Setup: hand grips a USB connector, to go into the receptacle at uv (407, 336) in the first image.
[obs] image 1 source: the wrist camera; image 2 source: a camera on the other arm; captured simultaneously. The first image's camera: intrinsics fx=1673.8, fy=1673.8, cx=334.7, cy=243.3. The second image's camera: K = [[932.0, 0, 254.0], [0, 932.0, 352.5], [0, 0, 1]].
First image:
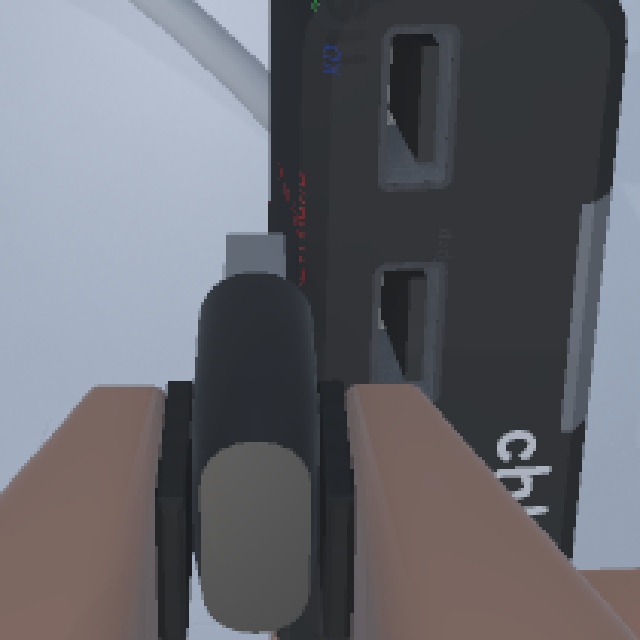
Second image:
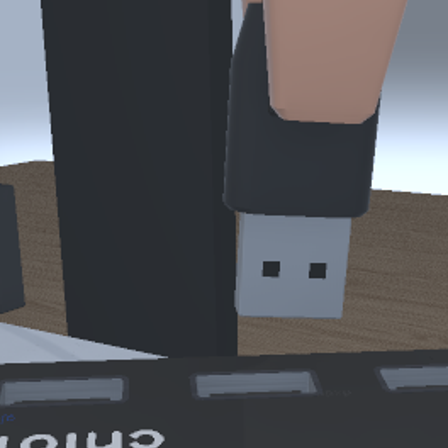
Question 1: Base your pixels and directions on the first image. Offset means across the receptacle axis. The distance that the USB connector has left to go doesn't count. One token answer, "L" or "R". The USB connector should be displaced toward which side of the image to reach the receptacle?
R
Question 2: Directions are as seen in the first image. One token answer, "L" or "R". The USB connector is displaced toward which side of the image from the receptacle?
L
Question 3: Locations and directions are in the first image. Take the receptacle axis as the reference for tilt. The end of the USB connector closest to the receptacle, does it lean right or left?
It leans right.
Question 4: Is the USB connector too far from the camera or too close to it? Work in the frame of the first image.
Too close to the camera, by 8.8 mm.
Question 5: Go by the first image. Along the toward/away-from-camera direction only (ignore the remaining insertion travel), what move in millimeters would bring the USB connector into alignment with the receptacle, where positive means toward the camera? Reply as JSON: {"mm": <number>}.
{"mm": -8.8}
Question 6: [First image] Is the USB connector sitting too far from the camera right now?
No
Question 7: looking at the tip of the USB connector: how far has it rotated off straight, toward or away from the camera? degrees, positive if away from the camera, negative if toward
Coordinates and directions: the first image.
+5.3°
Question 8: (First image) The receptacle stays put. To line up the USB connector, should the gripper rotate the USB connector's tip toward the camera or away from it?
Rotate the tip 5.3° toward the camera.
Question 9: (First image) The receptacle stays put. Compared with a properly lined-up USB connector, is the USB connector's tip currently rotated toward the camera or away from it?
The tip is rotated 5.3° away from the camera.
